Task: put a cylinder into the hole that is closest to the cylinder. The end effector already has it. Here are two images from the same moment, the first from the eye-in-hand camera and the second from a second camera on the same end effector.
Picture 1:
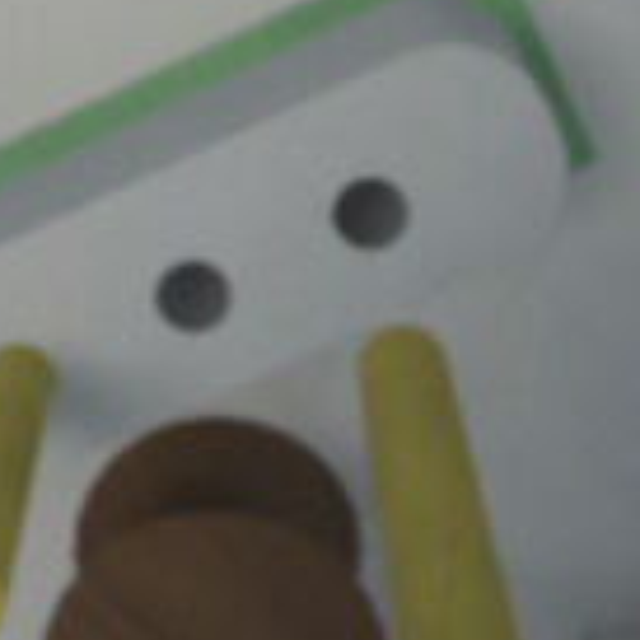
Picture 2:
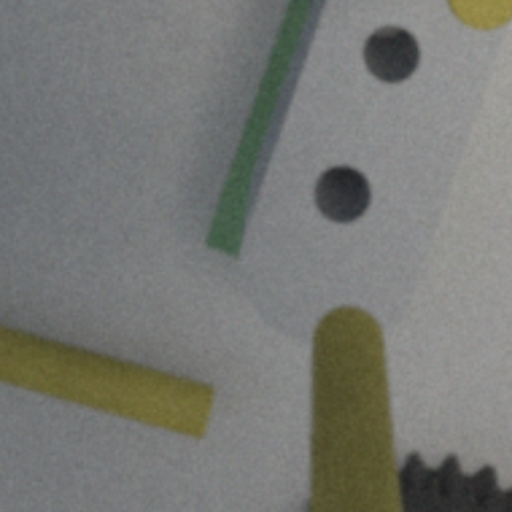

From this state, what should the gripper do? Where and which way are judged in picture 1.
It's lined up and straight, so guide it straight in.
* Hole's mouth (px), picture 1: (370, 214)
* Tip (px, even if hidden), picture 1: (401, 365)
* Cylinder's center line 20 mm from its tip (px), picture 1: (424, 481)
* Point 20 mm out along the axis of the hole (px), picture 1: (385, 288)
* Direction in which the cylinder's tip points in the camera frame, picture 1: [0.00, -0.17, 0.99]
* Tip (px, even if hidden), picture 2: (348, 340)
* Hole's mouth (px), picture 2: (342, 194)
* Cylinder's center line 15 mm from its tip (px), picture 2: (351, 428)
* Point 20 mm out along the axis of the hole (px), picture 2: (345, 264)
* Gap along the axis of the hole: 36.6 mm
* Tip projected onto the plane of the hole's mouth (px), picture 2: (342, 194)
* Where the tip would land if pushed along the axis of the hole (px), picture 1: (370, 214)

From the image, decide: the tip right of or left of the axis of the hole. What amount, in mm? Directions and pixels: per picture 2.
0.0 mm
